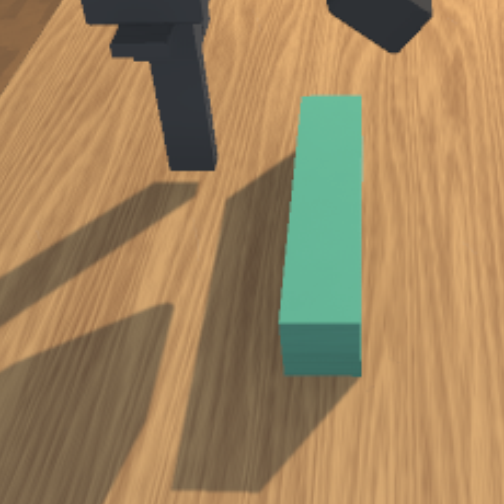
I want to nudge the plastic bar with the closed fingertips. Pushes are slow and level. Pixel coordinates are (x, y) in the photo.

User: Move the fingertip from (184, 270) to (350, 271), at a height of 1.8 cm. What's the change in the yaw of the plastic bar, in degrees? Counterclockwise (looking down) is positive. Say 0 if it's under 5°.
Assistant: 25
